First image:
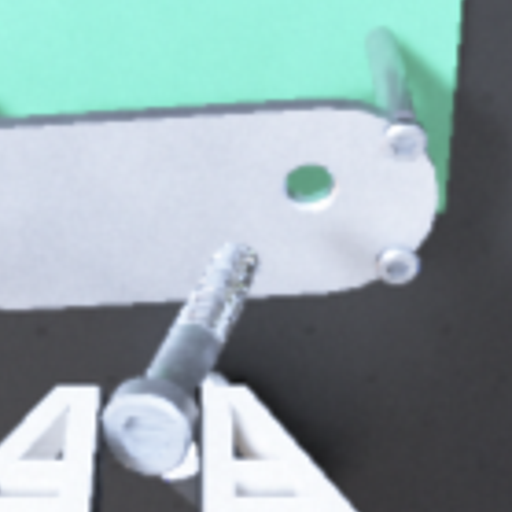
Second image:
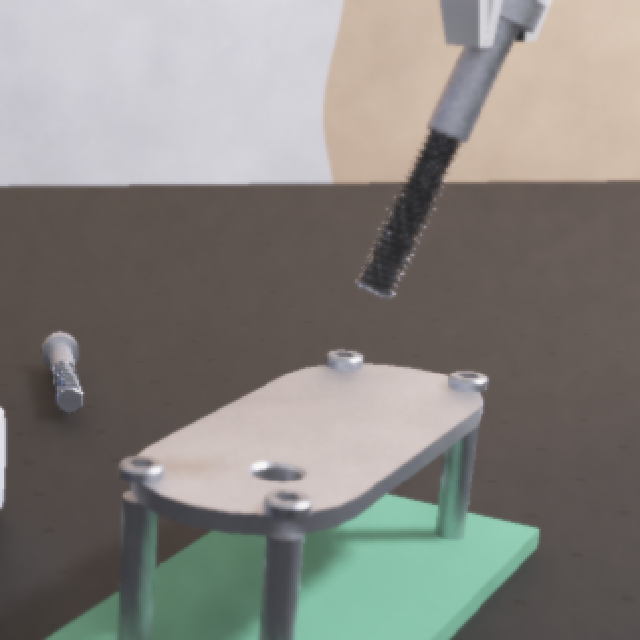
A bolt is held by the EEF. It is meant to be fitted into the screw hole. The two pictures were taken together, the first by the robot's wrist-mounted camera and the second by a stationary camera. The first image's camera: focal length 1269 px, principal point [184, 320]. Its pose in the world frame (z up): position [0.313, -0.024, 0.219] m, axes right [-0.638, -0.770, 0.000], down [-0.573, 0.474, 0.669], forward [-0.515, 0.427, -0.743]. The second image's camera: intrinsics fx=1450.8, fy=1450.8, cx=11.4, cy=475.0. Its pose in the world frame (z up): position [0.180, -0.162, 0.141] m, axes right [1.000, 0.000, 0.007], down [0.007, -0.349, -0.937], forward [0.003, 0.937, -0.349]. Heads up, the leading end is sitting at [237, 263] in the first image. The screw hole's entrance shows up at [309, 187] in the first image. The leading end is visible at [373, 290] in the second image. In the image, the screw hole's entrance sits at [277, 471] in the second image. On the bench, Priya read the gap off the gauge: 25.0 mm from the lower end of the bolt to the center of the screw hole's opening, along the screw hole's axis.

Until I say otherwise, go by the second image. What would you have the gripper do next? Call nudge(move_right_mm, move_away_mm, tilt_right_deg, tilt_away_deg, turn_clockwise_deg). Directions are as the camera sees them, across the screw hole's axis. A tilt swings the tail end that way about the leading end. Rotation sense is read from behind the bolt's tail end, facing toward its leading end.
nudge(-10.9, -7.2, -20, -7, 0)
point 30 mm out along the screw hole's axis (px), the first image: [327, 327]
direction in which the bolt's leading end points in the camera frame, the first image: [0.25, -0.44, 0.86]
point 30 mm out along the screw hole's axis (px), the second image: [293, 261]
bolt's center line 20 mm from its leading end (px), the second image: [437, 153]
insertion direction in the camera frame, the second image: [-0.01, 0.94, 0.35]
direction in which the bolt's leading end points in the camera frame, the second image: [-0.36, 0.89, 0.29]
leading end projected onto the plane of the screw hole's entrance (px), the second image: [356, 461]
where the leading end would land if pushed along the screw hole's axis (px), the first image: [231, 149]
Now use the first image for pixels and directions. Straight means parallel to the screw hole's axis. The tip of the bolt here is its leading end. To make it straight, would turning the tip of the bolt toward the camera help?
Yes
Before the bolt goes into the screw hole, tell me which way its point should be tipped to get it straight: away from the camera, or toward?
Toward
